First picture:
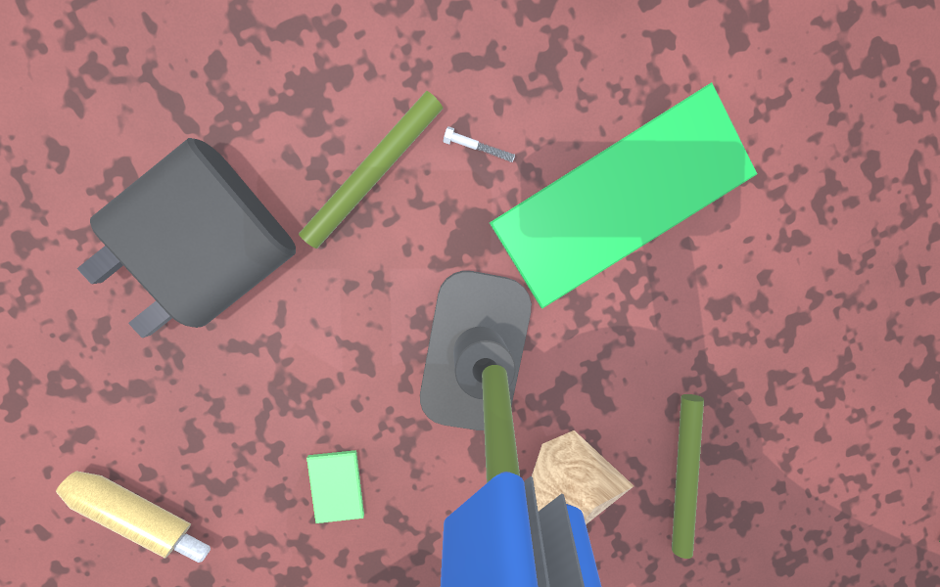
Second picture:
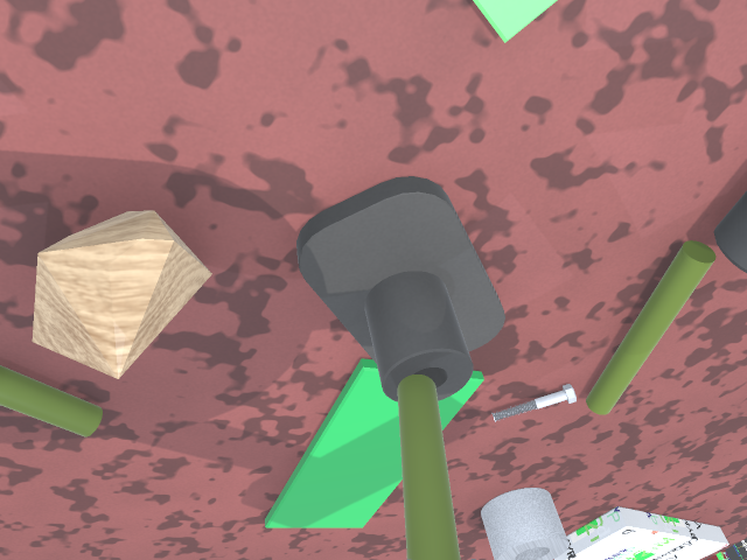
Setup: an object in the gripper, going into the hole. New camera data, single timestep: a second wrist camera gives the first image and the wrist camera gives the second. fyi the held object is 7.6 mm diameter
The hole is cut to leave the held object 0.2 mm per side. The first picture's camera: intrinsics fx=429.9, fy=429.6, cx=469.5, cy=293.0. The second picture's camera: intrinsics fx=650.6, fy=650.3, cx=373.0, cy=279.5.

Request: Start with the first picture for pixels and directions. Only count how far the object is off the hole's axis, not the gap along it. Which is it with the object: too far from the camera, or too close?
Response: Too far from the camera, 1.7 mm.
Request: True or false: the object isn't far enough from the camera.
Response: False
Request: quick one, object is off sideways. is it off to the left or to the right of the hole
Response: to the right
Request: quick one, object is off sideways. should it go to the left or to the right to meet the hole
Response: to the left
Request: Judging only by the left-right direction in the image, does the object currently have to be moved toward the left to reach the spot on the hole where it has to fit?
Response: Yes
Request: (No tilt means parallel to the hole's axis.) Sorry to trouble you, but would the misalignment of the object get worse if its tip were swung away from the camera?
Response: No
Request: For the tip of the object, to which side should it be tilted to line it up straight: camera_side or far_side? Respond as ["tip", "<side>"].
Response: ["tip", "far_side"]
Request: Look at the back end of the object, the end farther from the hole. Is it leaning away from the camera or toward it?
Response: Away
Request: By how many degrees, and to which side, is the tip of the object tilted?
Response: 9° to the right
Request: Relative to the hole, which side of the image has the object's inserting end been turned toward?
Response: Right
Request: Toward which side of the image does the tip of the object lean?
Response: Right
